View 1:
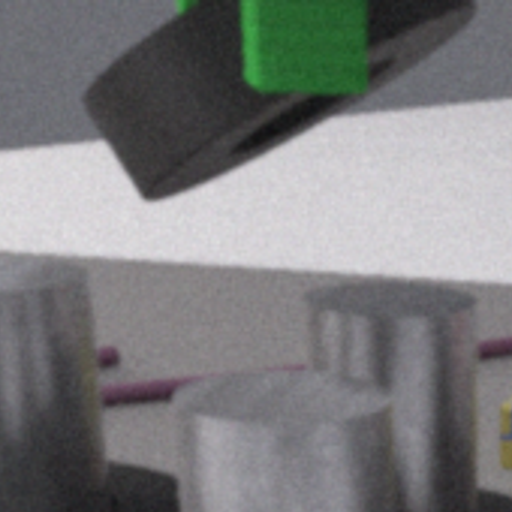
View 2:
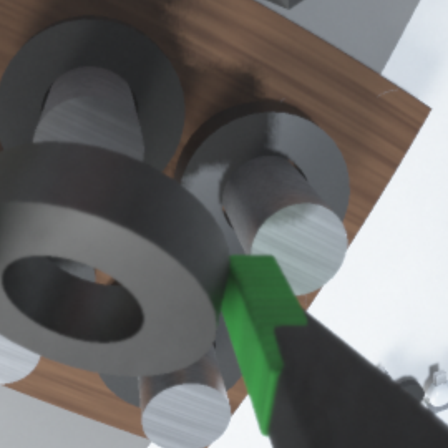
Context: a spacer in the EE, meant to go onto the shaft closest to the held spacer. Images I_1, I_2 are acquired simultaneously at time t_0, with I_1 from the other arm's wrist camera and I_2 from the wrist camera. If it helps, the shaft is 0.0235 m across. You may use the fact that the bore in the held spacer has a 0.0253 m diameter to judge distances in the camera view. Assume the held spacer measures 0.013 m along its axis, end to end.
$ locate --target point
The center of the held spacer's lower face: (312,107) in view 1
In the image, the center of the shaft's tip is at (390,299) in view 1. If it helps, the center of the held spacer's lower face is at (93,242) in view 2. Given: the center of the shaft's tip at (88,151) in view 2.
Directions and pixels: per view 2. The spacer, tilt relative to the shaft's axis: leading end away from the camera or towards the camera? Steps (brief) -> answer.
Leading end at (93,242)
10 mm back along its center line: (77,287)
If it were straight, that would be at (93,268)
The difference has a component of 24.2 px away from the camera
At about 5.26 px/mm, that's 24.2 / 5.26 = 4.6 mm
Its rear end leans asin(4.6 / 10) = 27° that way, so its leading end points towards the camera
Answer: towards

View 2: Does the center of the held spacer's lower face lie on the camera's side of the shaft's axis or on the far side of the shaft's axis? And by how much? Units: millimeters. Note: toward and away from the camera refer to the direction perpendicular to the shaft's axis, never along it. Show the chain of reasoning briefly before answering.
View 2: leading end at (93,242), shaft at (88,151)
View 1: leading end at (312,107), shaft at (390,299)
Let g be the gap along the axis, d the offset away from view 2's camera, and s the offset to the right in view 2
s ≈ 1.6 mm
In view 2 it looks 16.3 mm out along the axis: 0.29 g + 0.96 d - 0.02 s = 16.3
In view 1 it looks 23.7 mm out along the axis: 0.98 g - 0.04 d - 0.2 s = 23.7
Solving: g = 24.9 mm, d = 9.5 mm
Answer: far side, 9.5 mm
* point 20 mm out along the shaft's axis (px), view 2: (86,182)
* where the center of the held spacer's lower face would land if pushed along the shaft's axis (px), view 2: (94,194)
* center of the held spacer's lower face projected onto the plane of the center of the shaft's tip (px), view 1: (320,303)

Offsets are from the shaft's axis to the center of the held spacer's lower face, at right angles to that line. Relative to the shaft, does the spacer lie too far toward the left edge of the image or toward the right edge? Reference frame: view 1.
It lies too far toward the left edge.
